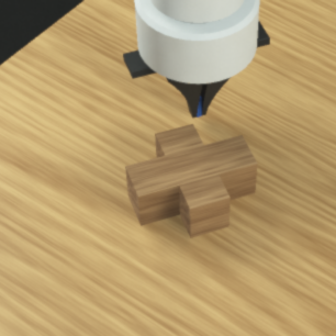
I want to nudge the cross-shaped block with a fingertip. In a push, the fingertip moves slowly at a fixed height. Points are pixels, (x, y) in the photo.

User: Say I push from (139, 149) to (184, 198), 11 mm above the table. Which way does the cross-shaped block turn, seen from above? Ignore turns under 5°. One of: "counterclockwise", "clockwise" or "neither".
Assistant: counterclockwise
